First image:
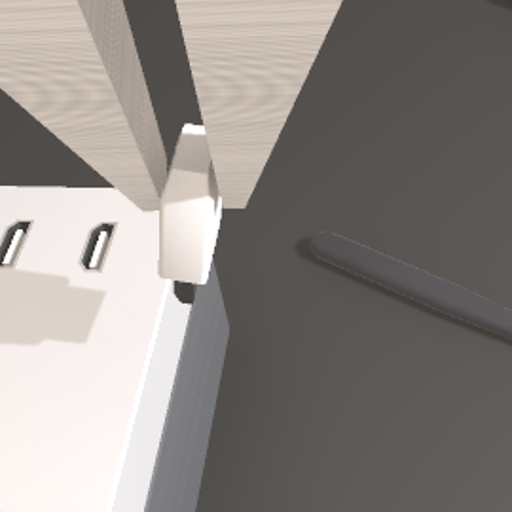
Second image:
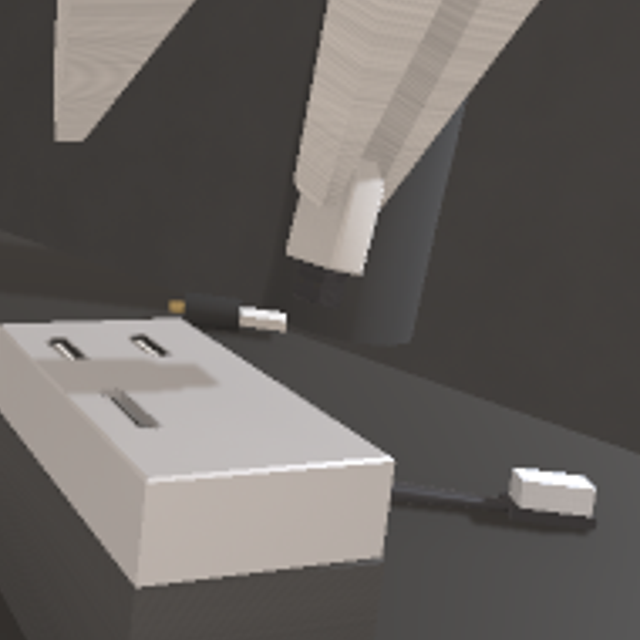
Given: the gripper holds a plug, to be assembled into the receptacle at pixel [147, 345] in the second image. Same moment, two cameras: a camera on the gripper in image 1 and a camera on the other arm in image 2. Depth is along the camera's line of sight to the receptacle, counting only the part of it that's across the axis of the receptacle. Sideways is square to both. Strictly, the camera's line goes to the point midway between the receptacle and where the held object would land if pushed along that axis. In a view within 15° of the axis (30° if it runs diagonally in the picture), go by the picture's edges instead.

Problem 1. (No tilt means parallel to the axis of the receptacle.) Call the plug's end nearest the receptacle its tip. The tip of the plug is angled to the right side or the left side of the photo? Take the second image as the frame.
It is angled to the left side.
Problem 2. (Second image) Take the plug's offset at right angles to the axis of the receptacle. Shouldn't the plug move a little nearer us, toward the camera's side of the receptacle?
No
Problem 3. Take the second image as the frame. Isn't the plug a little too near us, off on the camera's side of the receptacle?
Yes
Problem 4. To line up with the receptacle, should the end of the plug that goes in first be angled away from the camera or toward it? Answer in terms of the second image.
away
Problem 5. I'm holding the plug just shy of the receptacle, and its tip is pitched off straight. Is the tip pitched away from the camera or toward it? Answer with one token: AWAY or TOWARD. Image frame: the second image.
TOWARD
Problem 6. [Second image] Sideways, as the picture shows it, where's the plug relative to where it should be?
Too far right
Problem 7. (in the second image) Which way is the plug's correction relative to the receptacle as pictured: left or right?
Left
